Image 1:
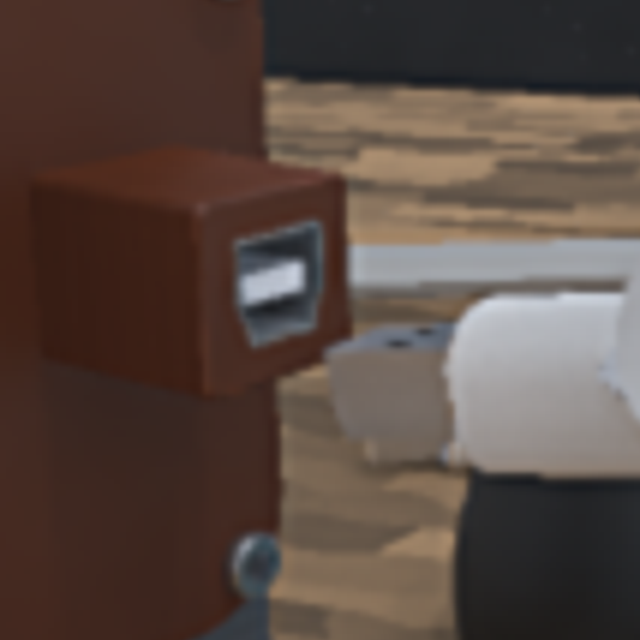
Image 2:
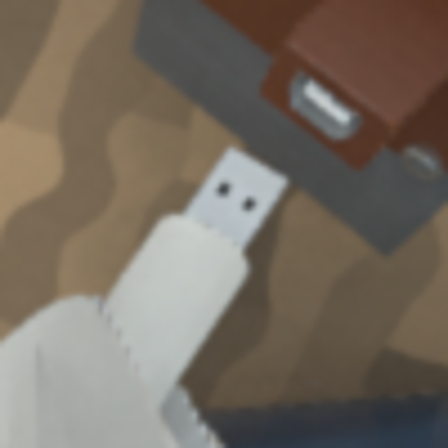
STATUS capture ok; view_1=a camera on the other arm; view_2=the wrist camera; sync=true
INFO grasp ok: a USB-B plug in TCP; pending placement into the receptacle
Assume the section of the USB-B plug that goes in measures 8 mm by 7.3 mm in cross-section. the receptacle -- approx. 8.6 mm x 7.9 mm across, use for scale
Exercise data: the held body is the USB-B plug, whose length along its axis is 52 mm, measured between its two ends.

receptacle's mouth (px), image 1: (280, 284)
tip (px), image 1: (359, 383)
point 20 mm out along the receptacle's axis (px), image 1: (472, 322)
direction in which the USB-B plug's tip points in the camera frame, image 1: [-0.89, 0.03, 0.46]
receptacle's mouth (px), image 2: (321, 109)
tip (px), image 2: (252, 175)
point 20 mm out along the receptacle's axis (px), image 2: (212, 227)
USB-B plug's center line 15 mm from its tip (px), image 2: (190, 267)
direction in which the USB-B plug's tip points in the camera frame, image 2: [0.58, -0.77, 0.27]
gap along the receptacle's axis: 9 mm
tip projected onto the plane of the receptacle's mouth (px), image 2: (301, 123)
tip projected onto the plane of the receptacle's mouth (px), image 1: (272, 364)
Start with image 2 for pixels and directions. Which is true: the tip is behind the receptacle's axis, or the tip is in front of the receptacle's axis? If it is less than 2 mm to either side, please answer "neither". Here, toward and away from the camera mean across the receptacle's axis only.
behind
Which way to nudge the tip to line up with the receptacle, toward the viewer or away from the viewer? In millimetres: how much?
6 mm toward
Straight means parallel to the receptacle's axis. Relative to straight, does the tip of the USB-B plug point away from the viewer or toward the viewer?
away
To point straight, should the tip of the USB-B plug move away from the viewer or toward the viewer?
toward
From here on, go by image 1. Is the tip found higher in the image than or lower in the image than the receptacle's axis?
lower
